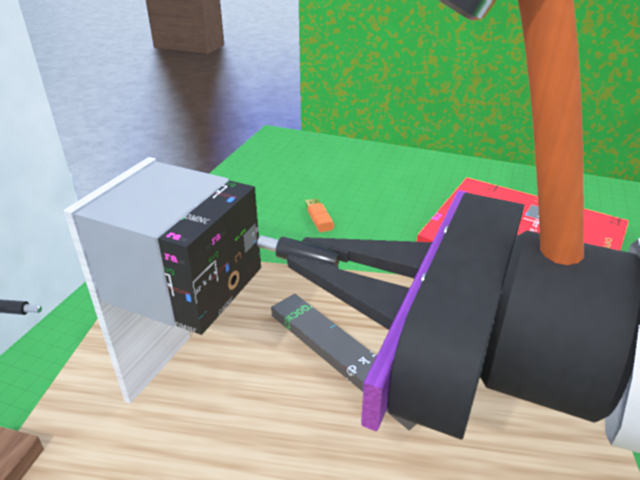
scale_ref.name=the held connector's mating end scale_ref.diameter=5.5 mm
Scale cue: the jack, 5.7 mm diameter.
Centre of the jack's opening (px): [233, 280]
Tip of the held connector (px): [259, 240]
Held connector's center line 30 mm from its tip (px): [319, 257]
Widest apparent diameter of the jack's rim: 12 px
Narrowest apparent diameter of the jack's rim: 5 px
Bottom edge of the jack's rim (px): [232, 285]
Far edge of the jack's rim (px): [236, 280]
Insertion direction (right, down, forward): [-0.91, -0.24, 0.34]
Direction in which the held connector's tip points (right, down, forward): [-0.91, -0.24, 0.34]
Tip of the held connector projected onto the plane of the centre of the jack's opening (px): [232, 233]
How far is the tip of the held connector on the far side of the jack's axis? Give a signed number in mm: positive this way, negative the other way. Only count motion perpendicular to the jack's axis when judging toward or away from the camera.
-14.6
